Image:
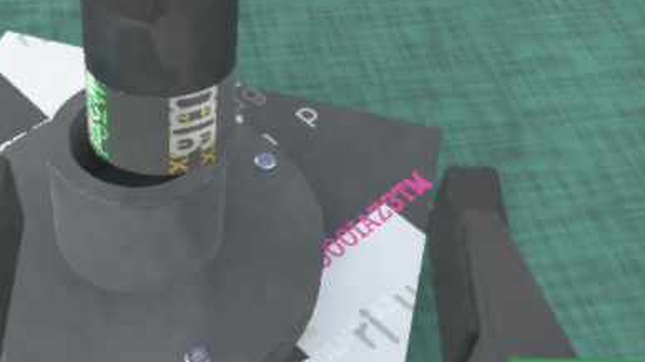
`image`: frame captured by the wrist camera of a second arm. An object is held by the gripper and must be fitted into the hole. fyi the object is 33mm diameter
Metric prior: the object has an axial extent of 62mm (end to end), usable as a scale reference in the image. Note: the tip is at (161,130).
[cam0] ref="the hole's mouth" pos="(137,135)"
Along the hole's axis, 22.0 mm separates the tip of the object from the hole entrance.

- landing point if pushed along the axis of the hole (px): (161,194)
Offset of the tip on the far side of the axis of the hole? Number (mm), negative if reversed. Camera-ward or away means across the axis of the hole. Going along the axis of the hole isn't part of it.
-19.9
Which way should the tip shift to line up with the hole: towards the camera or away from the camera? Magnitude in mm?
away, 19.9 mm
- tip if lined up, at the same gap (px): (136,71)
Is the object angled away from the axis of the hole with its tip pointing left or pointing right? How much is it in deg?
right, 1°
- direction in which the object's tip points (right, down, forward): [-0.02, 0.84, 0.55]
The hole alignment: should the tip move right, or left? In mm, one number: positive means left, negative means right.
5.8
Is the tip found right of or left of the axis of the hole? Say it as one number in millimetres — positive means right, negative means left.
5.8
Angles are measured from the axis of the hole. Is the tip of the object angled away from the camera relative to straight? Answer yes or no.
no
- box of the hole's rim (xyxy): [68, 87, 206, 187]
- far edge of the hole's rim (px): (137,87)
